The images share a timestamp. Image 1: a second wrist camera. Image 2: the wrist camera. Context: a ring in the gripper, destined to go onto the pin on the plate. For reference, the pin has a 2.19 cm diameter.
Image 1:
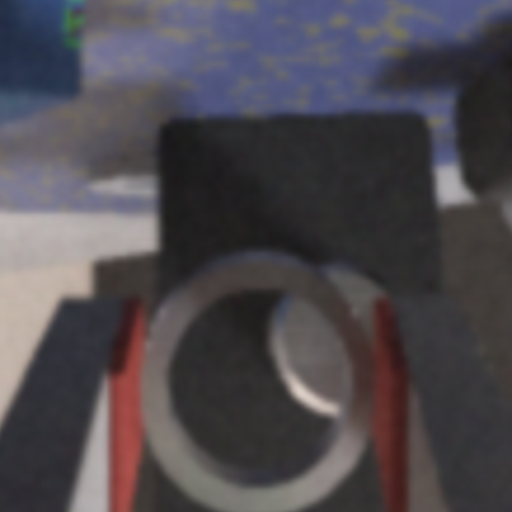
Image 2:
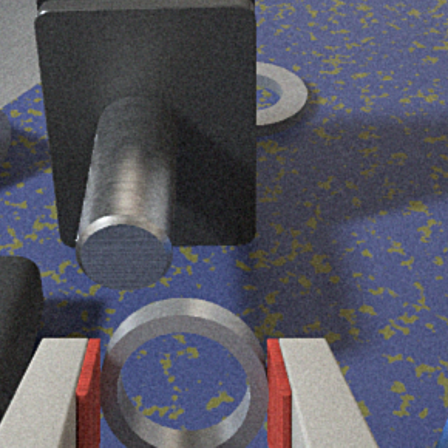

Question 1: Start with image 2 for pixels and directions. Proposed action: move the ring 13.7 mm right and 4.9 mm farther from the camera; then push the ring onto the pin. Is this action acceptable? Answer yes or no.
No. That move goes the wrong way. Tilt the ring's tail end 3° right and 15° farther from the camera, pivoting on its leading end. Shift the ring 13.7 mm left and 4.9 mm farther from the camera. Then push it straight on.
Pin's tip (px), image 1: (342, 337)
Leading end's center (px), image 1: (256, 372)
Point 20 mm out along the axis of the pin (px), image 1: (353, 338)
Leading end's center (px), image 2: (184, 372)
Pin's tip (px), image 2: (123, 258)
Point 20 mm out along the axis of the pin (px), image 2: (115, 329)
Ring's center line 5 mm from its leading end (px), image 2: (183, 390)
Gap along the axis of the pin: 33.6 mm
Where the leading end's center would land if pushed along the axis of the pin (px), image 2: (186, 244)
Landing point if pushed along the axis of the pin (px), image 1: (254, 365)
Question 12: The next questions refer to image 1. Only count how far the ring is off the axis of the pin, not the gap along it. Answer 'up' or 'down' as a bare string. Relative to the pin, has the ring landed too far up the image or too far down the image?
down
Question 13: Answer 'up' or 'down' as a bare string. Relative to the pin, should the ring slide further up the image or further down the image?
up
